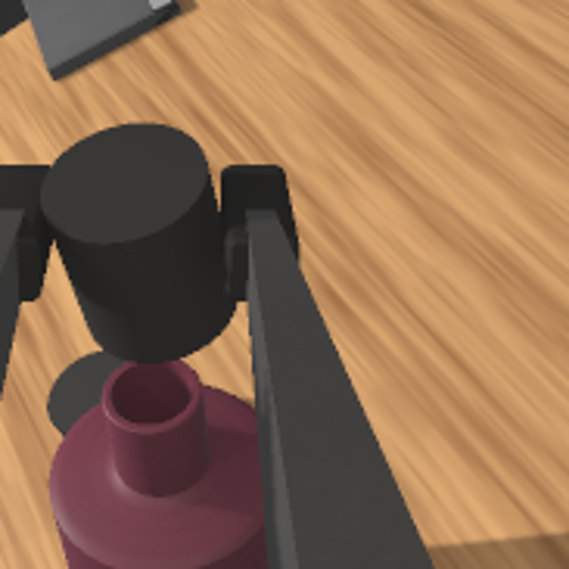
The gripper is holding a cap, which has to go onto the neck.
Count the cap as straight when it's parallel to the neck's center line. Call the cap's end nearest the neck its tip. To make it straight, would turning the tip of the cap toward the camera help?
Yes
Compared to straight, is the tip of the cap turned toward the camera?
No
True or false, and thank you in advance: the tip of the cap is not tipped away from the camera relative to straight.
False
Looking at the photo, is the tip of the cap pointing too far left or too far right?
It's pointing too far right.
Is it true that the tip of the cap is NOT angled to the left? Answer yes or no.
yes
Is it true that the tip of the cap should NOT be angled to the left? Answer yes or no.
no
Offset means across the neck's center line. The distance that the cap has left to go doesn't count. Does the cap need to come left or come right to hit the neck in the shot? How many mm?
Left, 3.2 mm
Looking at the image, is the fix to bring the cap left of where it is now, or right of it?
The fix is to bring it left.
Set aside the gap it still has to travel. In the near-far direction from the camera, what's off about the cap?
It's too near the camera.
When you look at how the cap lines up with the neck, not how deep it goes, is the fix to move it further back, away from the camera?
Yes
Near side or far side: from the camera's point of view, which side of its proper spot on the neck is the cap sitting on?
Near side
